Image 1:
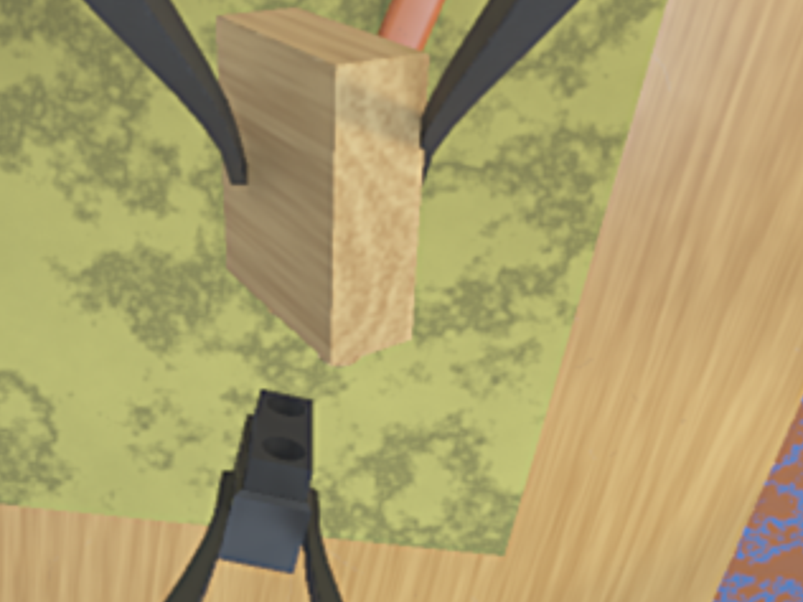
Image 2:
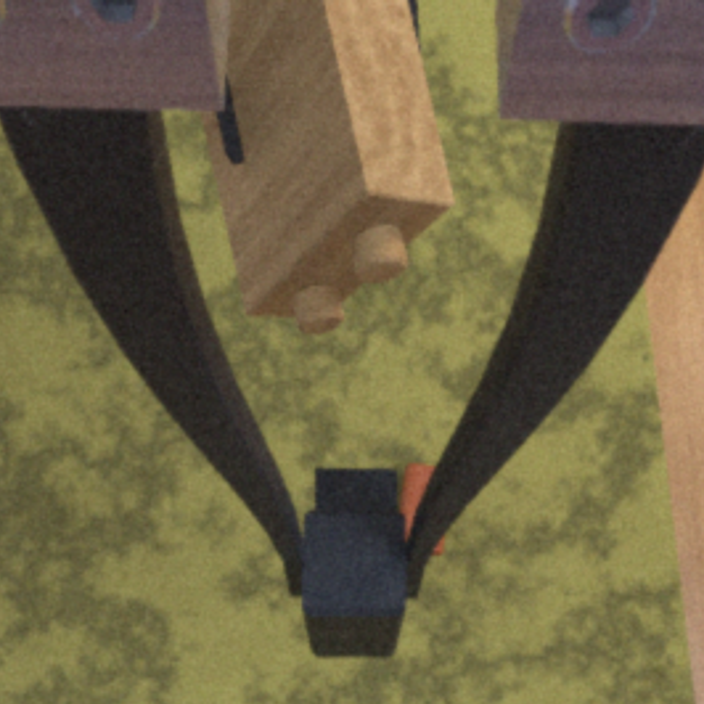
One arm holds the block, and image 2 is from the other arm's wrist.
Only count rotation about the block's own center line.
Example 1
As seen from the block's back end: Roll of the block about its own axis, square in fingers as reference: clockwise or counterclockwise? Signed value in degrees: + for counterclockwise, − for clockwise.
32
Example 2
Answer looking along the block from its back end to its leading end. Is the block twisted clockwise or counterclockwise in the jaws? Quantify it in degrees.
32° counterclockwise
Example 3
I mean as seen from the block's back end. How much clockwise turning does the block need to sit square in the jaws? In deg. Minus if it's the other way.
32
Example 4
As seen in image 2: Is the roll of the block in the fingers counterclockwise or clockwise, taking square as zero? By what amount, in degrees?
32° clockwise
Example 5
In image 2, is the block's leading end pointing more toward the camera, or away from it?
toward
